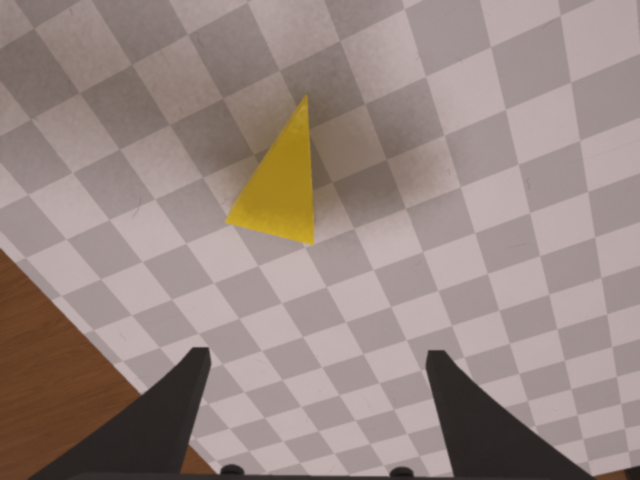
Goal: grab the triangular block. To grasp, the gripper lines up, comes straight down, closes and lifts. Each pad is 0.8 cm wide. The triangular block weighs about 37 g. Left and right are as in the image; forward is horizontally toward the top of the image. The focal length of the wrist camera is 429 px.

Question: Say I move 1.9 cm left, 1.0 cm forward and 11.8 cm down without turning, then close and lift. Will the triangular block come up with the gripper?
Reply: Yes
